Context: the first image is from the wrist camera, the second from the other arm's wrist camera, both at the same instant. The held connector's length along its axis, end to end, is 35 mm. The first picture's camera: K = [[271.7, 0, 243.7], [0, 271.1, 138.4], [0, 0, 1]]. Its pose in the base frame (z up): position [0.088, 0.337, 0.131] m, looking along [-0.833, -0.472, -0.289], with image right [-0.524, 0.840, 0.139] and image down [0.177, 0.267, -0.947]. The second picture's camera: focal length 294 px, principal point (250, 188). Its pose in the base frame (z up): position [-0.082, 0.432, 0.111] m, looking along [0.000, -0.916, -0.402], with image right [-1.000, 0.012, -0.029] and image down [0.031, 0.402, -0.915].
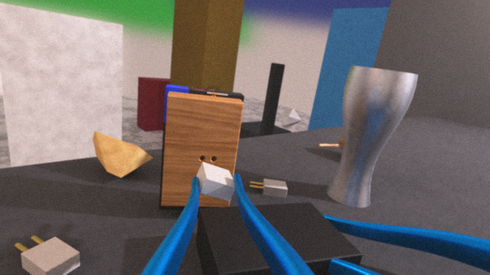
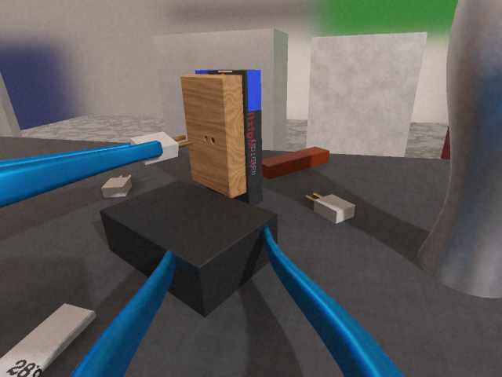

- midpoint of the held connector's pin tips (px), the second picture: (188, 139)
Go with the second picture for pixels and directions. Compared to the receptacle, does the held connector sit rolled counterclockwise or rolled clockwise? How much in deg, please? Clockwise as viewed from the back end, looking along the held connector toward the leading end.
clockwise, 17.3 degrees
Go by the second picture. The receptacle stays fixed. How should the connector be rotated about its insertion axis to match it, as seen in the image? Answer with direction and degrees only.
counterclockwise 17.3 degrees
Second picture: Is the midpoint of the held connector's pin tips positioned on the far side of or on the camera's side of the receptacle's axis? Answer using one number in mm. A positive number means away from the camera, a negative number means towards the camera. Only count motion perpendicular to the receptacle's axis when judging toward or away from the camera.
-0.9
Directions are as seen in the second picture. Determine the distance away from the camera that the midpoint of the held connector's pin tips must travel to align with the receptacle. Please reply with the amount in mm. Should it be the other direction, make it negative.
0.9
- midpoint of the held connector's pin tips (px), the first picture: (210, 163)
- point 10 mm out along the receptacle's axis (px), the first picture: (209, 164)
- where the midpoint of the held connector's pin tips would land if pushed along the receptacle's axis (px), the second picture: (208, 135)
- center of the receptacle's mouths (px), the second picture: (209, 139)
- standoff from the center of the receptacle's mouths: 16.6 mm
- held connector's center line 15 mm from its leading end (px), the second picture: (168, 144)
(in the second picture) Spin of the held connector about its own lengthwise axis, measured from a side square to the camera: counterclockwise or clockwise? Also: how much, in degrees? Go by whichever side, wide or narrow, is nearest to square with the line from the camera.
clockwise, 33.2 degrees
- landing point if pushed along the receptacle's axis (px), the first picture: (208, 154)
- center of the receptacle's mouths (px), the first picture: (208, 158)
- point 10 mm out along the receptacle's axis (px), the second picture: (197, 142)
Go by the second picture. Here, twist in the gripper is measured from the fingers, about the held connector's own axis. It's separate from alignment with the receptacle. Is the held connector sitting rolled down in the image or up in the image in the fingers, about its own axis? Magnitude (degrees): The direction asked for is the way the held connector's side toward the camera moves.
down, 27.0 degrees
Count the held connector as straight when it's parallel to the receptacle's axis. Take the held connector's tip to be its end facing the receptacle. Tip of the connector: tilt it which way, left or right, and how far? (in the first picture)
3.4° to the right
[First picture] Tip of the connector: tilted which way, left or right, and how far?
3.4° to the left
